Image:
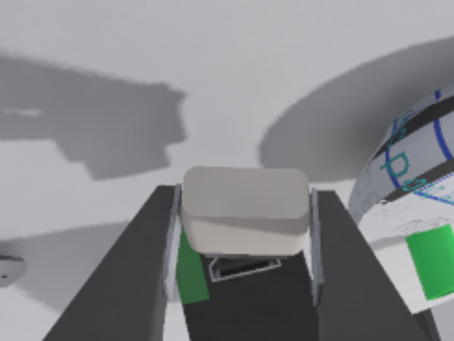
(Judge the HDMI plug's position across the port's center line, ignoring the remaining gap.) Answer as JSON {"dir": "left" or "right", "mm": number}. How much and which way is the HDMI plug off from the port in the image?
{"dir": "right", "mm": 1}
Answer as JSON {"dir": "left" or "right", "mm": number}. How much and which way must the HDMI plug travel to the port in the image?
{"dir": "left", "mm": 1}
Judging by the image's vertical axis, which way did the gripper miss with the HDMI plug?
Down
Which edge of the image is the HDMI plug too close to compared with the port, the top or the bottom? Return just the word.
bottom
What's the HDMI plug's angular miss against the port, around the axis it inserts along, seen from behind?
15 degrees clockwise
